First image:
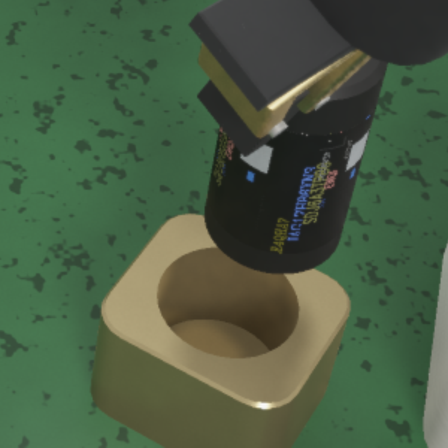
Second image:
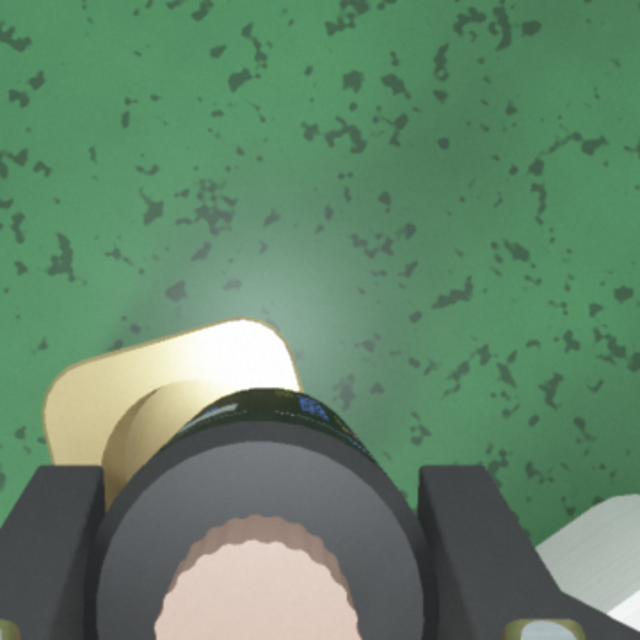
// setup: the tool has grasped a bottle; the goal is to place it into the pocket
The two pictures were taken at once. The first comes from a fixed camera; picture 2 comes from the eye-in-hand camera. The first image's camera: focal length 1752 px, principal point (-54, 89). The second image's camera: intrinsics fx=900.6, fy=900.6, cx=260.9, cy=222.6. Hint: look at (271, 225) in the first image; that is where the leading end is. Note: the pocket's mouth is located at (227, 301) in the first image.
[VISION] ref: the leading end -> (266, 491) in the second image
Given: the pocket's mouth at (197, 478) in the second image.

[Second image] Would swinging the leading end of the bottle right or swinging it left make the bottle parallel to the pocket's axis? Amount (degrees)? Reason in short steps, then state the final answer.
Leading end at (266, 491)
50 mm back along its center line: (262, 557)
If it were straight, that would be at (269, 555)
The difference has a component of 6.6 px left
At about 7.76 px/mm, that's 6.6 / 7.76 = 0.9 mm
Its back end leans asin(0.9 / 50) = 1° that way, so its leading end points right
Answer: 1° left
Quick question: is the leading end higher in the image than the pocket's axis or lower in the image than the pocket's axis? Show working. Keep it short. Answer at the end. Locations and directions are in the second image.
Leading end at (266, 491), pocket at (197, 478)
Gap along the axis ≈ 21.7 mm
Pushed straight in, it lands at (266, 473)
Its miss has a component of 4.2 px up in the image
Scale that way ≈ 4.95 px/mm
Offset = 4.2 / 4.95 = 0.8 mm
Answer: Higher
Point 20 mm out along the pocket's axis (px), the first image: (237, 255)
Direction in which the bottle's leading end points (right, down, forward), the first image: [-0.02, 0.71, 0.71]
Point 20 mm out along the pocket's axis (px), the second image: (189, 494)
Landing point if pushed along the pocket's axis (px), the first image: (259, 275)
